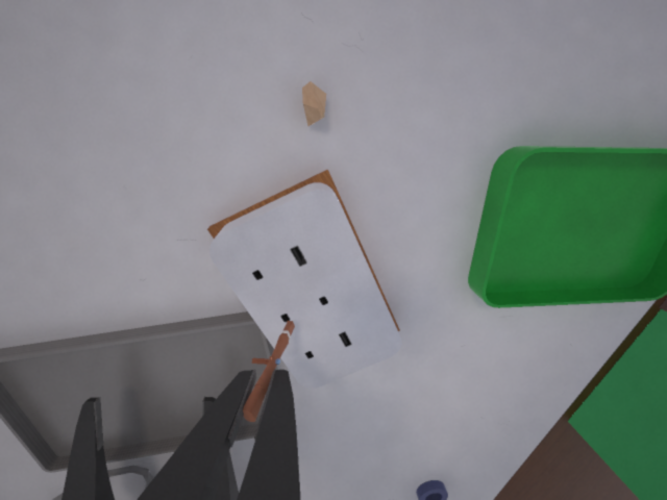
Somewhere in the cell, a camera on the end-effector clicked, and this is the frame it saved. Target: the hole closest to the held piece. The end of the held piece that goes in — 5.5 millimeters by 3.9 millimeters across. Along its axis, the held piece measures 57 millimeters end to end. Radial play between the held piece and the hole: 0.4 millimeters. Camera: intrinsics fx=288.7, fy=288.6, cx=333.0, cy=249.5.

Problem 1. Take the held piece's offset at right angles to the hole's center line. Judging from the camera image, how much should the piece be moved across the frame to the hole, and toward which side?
3.8 mm toward the left
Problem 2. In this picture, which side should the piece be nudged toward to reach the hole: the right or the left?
It should be nudged toward the left.
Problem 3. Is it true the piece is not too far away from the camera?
Yes
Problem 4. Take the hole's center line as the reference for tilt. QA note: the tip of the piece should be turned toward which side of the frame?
Left
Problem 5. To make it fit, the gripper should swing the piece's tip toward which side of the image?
Left
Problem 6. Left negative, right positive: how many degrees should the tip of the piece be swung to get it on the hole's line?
-17°
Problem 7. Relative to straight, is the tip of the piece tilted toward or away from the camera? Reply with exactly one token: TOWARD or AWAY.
TOWARD
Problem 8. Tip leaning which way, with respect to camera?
Toward the camera.
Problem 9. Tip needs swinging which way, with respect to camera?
Away from the camera.
